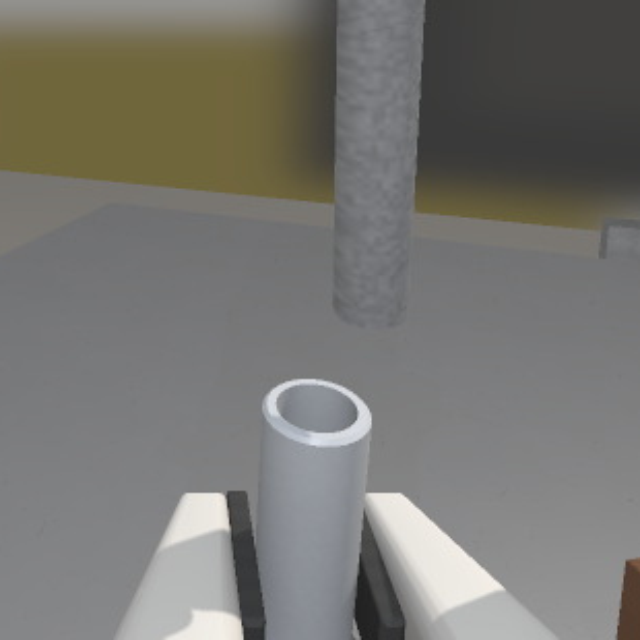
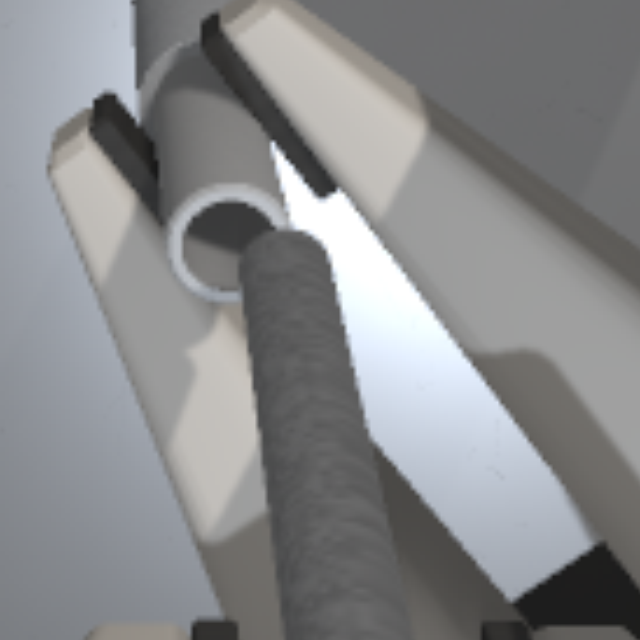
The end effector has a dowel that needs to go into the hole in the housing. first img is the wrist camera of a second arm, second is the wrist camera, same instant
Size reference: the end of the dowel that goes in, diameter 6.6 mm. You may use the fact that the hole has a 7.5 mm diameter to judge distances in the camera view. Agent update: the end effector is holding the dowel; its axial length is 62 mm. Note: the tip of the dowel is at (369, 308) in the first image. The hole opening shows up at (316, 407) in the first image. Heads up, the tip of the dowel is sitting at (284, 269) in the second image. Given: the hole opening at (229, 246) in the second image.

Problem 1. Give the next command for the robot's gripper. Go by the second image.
Tilt the dowel's back end 6° to the near side, pivoting on its tip. Move the dowel 3.6 mm left and 2.4 mm to the far side. Then push it straight in.
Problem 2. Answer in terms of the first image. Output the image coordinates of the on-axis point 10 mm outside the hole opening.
(323, 309)
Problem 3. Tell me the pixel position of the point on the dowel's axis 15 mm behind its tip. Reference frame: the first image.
(375, 152)
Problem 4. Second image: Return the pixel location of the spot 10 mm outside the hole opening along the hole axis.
(240, 311)
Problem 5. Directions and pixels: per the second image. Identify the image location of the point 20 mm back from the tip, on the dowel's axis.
(318, 462)
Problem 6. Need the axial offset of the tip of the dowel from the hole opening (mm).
9.8
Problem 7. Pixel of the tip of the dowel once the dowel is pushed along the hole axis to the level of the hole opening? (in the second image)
(270, 208)
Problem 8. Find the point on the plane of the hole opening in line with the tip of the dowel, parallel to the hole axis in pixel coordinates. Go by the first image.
(361, 404)
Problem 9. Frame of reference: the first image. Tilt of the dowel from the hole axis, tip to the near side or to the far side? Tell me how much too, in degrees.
5° to the far side
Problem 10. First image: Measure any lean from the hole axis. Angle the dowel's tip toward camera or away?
toward
